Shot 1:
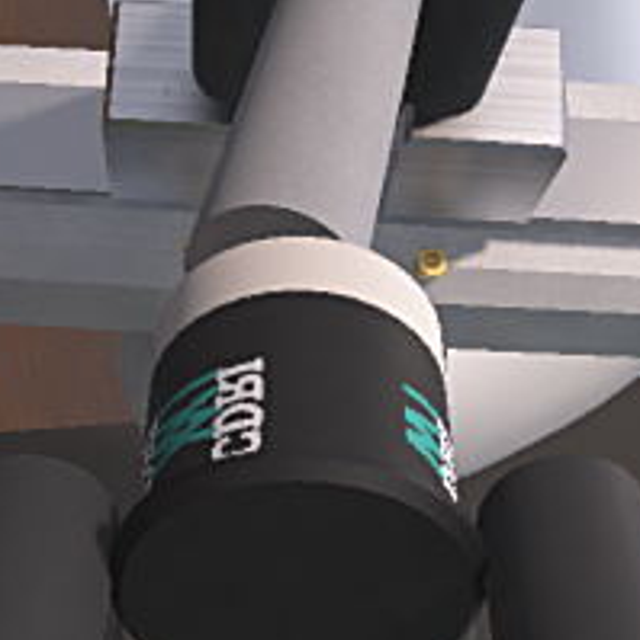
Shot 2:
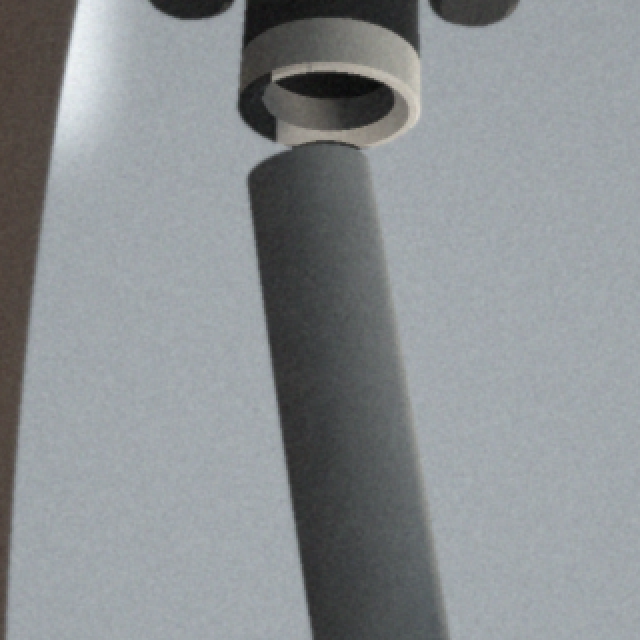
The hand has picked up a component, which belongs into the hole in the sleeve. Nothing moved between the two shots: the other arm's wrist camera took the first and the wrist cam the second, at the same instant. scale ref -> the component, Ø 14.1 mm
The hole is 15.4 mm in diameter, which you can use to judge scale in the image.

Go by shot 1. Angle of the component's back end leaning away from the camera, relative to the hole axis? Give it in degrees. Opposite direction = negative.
0
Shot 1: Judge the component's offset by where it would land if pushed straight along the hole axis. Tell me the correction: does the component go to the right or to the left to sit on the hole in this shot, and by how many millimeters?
To the right, 2.1 millimeters
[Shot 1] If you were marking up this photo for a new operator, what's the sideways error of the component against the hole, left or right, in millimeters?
Left, 2.1 mm
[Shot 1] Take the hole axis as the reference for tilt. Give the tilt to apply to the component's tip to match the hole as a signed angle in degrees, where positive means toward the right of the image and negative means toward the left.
+9°
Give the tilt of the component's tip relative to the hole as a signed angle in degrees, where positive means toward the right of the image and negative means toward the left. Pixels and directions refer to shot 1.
-9°
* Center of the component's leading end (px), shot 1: (271, 277)
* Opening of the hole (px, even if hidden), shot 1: (297, 345)
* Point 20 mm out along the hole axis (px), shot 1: (297, 188)
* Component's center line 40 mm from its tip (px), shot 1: (342, 27)
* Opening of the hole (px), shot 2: (328, 112)
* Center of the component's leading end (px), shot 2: (308, 174)
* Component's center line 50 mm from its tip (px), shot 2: (378, 620)
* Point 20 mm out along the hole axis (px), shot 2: (324, 272)
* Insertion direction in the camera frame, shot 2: [0.01, -0.99, 0.15]
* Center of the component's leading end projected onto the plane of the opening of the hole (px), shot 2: (310, 112)
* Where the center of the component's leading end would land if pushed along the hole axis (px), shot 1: (269, 345)
